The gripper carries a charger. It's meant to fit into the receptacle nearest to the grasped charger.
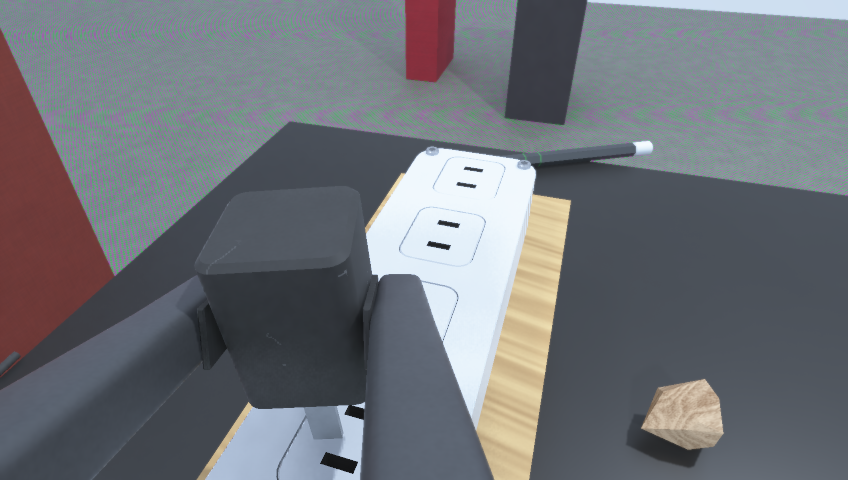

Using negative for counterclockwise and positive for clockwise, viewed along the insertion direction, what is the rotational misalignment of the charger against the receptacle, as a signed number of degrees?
-17.5°

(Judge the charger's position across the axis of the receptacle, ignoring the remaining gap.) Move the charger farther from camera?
No

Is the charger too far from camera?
Yes

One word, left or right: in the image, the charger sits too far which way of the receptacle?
left

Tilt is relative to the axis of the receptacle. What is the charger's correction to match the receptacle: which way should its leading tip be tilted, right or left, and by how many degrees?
Left, 3.7 degrees

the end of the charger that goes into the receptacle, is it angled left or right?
right

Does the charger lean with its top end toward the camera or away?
away
